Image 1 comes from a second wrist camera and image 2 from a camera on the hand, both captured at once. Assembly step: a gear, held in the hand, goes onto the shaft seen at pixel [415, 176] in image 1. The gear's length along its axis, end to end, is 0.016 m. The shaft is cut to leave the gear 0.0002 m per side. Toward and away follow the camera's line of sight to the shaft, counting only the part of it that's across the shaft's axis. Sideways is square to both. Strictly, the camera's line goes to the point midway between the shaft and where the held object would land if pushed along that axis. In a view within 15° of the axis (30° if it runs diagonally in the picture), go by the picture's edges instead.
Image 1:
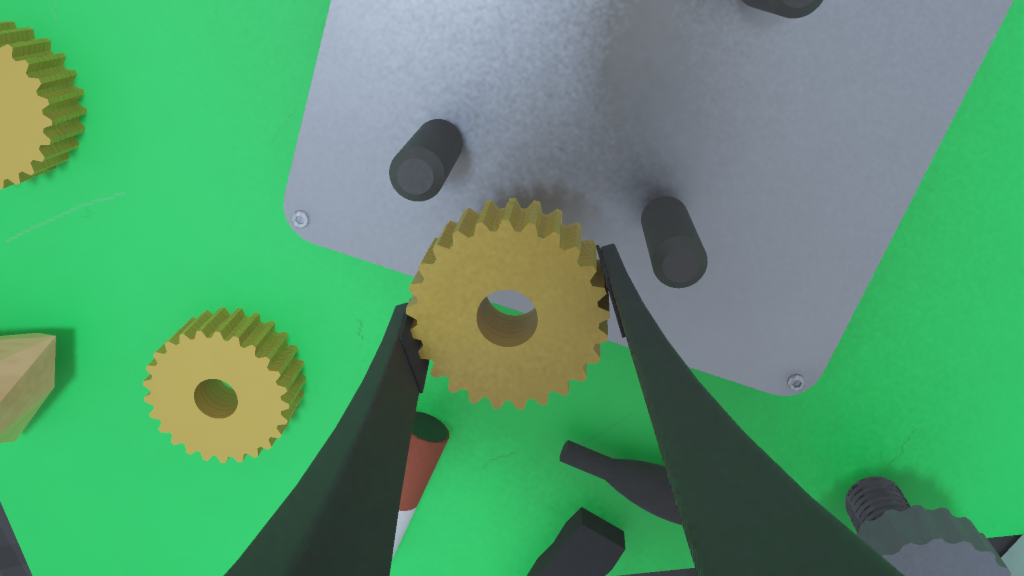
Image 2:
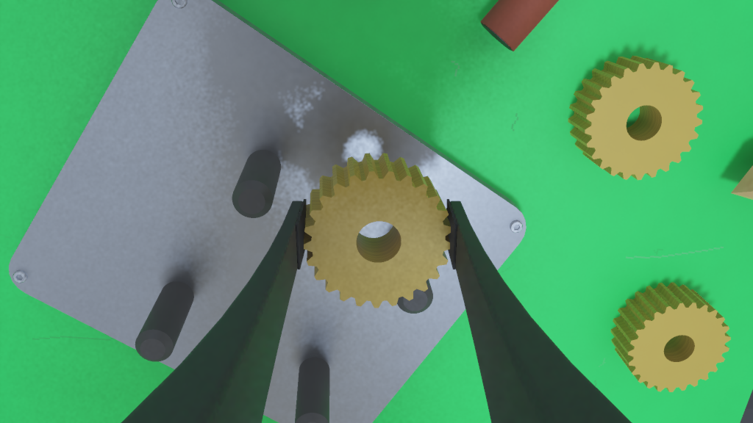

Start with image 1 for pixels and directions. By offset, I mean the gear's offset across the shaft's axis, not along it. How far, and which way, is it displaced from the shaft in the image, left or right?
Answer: 27.0 mm right
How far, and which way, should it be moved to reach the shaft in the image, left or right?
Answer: 27.0 mm left
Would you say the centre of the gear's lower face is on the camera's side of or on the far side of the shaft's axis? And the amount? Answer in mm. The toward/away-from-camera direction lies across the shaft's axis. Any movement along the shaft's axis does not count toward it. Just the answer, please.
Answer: far side, 14.1 mm
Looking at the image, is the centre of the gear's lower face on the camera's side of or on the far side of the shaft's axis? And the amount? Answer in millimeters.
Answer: far side, 14.1 mm
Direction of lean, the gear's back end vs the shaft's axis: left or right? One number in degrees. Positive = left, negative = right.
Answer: 1
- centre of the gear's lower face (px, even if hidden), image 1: (514, 289)
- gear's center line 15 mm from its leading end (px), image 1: (507, 316)
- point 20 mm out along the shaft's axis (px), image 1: (396, 202)
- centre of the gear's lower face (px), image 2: (373, 218)
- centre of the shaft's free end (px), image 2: (415, 300)
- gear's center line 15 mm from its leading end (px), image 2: (378, 240)
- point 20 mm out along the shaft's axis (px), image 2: (424, 335)
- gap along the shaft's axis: 2.4 mm
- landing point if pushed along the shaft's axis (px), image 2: (373, 215)
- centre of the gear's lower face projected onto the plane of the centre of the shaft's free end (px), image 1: (514, 285)
